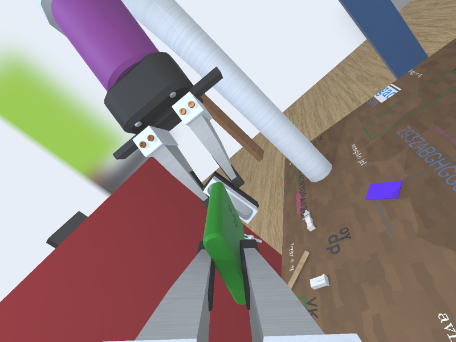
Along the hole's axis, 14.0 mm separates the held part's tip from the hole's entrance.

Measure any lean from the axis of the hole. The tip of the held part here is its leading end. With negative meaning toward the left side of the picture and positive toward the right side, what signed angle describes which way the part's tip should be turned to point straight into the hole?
+3.5°
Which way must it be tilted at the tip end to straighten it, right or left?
right
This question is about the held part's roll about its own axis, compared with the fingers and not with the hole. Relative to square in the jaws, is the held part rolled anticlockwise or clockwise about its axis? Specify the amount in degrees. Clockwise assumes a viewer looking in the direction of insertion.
22.8 deg anticlockwise
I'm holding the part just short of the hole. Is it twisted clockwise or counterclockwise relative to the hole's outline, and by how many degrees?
Clockwise, 29.7 degrees.
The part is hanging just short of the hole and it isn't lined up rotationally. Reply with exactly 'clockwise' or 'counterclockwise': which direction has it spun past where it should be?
clockwise
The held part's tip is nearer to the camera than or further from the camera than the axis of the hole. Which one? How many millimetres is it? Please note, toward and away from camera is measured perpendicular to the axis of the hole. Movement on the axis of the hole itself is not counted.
1.1 mm nearer
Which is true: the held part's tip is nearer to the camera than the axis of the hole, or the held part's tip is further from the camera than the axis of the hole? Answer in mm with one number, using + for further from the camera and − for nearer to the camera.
-1.1
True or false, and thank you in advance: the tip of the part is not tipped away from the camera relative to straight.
True
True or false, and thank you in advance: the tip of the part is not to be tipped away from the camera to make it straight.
False
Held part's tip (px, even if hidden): [227, 206]
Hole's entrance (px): [230, 201]
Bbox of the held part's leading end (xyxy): [213, 183, 239, 227]
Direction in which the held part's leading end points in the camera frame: [-0.02, -0.29, 0.96]
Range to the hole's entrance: 16.0 cm
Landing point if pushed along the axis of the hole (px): [227, 200]
